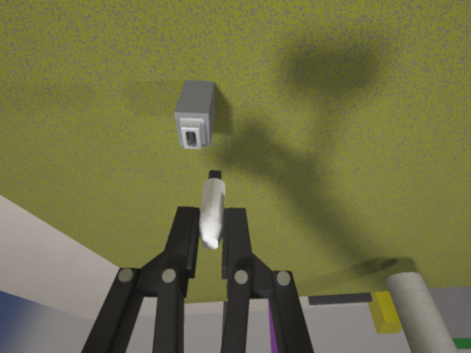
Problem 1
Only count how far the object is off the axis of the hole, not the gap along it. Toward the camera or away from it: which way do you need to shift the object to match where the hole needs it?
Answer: Away
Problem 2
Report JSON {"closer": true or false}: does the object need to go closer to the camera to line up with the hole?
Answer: {"closer": false}
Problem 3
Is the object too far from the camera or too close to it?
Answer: Too close to the camera, by 11 mm.
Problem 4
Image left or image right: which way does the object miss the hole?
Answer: Image right
